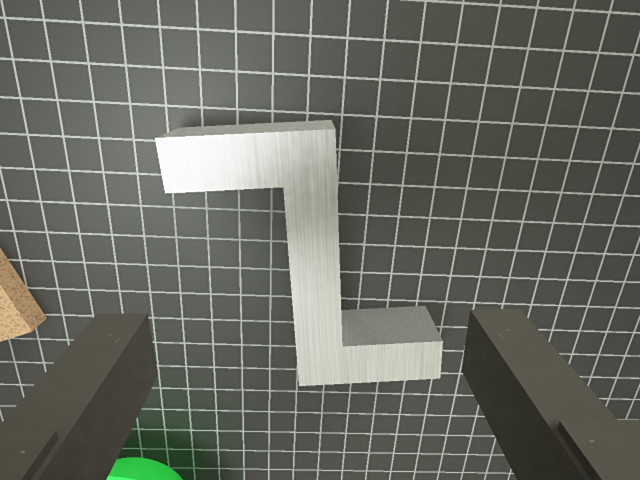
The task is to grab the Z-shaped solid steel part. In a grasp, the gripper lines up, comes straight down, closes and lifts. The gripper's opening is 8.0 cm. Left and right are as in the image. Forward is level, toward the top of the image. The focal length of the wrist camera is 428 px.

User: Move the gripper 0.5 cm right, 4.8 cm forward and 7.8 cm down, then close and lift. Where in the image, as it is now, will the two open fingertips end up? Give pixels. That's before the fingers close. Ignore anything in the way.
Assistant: (217, 118) and (423, 118)

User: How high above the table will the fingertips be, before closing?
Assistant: 1.6 cm

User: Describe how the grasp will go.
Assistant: A finger hits the Z-shaped solid steel part on the way in.
